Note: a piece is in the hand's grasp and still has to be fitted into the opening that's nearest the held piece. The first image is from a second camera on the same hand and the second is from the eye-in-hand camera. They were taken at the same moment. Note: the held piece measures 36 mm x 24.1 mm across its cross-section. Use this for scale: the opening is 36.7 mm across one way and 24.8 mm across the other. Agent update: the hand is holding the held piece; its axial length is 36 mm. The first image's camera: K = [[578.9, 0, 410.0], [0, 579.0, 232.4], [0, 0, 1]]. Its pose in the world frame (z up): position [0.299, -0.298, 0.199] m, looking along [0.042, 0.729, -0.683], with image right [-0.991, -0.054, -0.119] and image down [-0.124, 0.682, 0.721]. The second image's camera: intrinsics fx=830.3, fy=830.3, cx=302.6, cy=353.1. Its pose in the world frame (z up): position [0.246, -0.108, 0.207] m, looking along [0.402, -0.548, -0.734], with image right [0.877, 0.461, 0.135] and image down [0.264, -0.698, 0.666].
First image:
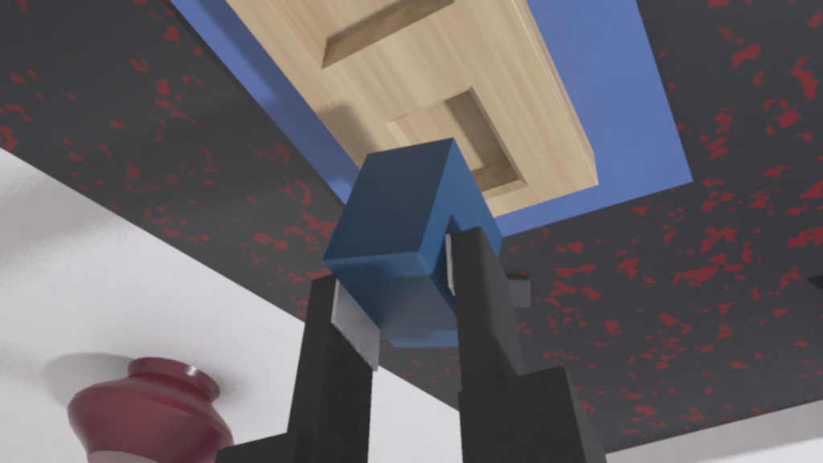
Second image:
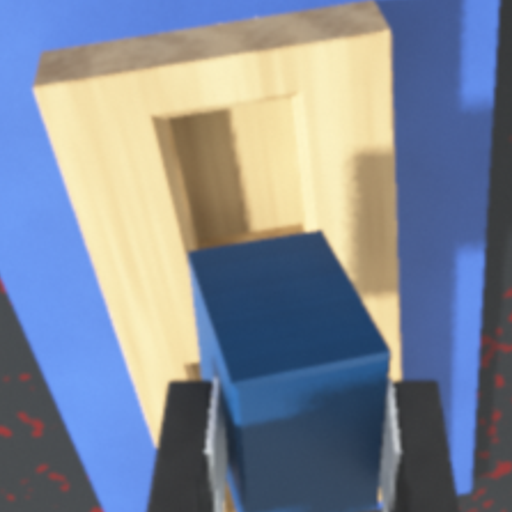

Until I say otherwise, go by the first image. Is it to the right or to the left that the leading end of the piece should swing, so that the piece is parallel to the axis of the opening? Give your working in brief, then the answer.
Leading end at [438, 194]
30 mm back along its center line: [410, 286]
If it were straight, that would be at [426, 282]
The difference has a component of 16.0 px to the left
At about 4.32 px/mm, that's 16.0 / 4.32 = 3.7 mm
Its back end leans asin(3.7 / 30) = 7° that way, so its leading end points to the right
Answer: left
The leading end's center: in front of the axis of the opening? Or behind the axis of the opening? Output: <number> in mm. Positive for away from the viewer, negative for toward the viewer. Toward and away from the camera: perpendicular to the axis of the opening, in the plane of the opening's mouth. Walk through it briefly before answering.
The first image: leading end at [438, 194], opening at [458, 155]
The second image: leading end at [258, 318], opening at [242, 195]
Let g be the gap along the axis, d the offset away from the first image's camera, and s the offset to the right in the first image
s ≈ -4.6 mm
In the first image it looks 10.6 mm out along the axis: 0.63 g + 0.78 d + 0.02 s = 10.6
In the second image it looks 22.9 mm out along the axis: 0.52 g - 0.73 d - 0.45 s = 22.9
Solving: g = 27.8 mm, d = -8.7 mm
Answer: -8.7
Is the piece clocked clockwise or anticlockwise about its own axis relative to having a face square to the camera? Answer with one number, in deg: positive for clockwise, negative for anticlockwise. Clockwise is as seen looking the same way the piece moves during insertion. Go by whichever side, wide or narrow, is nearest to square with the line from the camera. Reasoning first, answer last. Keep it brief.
Across its leading end, its midline runs from [401, 199] to [477, 188]
Square to the camera, that would run from [397, 181] to [478, 206]
So it's rolled about 35° anticlockwise
Answer: -35
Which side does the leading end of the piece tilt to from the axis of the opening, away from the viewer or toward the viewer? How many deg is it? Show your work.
If it were straight, the piece would be seen about 43° from end-on
It's seen about 48° from end-on
Its back end leans 48 - 43 = 5° away from the viewer, so its leading end points toward the viewer
Answer: toward, 5°
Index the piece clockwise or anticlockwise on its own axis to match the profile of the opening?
anticlockwise
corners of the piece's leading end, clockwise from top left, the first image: [372, 153], [452, 137], [499, 231], [426, 239]
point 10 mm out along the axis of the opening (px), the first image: [456, 176]
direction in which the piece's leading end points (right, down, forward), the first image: [0.24, -0.76, 0.60]
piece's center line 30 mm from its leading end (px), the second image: [303, 428]
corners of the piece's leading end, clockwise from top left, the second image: [191, 252], [315, 231], [315, 374], [207, 396]
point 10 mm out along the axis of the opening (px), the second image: [247, 222]
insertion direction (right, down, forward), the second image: [-0.14, -0.67, 0.73]
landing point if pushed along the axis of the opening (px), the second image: [246, 235]
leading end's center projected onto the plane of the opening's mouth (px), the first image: [446, 130]
